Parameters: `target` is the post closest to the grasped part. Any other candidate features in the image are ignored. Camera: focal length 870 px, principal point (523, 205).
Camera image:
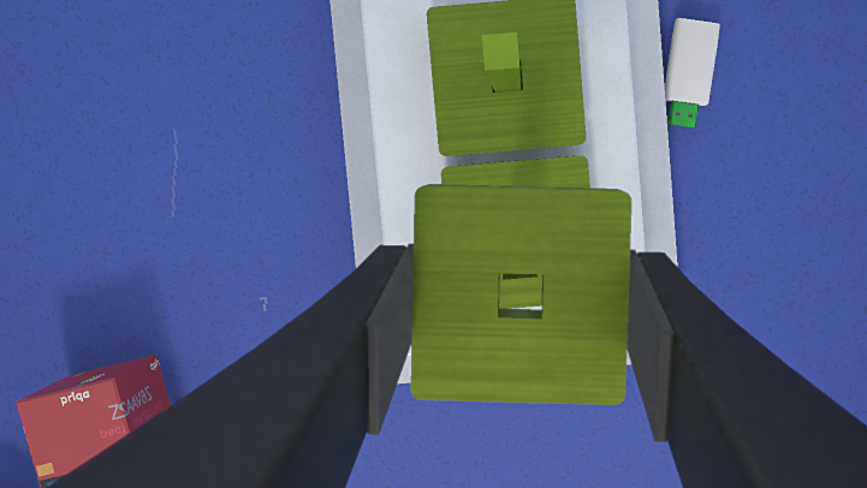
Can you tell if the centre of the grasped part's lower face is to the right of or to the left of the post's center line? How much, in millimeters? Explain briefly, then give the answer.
Leading end at (520, 288), post at (518, 261)
Gap along the axis ≈ 7.7 mm
Pushed straight on, it lands at (521, 281)
Its miss has a component of 2.3 px to the right
Scale that way ≈ 5.13 px/mm
Offset = 2.3 / 5.13 = 0.4 mm
Final answer: right, 0.4 mm

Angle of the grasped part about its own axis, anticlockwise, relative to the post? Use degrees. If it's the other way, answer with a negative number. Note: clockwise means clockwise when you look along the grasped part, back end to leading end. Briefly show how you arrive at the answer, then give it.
Across its leading end, its midline runs from (418, 285) to (622, 290)
Matched to the post, that would run from (419, 296) to (622, 279)
So it's rolled about 6° clockwise
Final answer: -6

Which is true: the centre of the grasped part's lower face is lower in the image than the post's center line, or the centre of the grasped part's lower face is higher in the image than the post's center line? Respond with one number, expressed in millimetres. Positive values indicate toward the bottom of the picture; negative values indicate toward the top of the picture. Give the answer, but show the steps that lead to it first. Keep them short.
Leading end at (520, 288), post at (518, 261)
Gap along the axis ≈ 7.7 mm
Pushed straight on, it lands at (521, 281)
Its miss has a component of 20.6 px toward the bottom of the picture
Scale that way ≈ 5.09 px/mm
Offset = 20.6 / 5.09 = 4.0 mm
Final answer: +4.0

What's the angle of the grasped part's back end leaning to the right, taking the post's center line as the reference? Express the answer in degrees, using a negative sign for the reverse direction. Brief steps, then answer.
Leading end at (520, 288)
10 mm back along its center line: (520, 296)
If it were straight, that would be at (520, 296)
The difference has a component of 0.0 px to the left
At about 5.72 px/mm, that's 0.0 / 5.72 = 0.0 mm
Its back end leans asin(0.0 / 10) = 0° that way
Final answer: 0

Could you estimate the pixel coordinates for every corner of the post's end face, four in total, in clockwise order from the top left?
(500, 245), (534, 242), (537, 276), (503, 279)

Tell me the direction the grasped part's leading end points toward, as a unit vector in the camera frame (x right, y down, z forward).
[0.00, -0.06, 1.00]
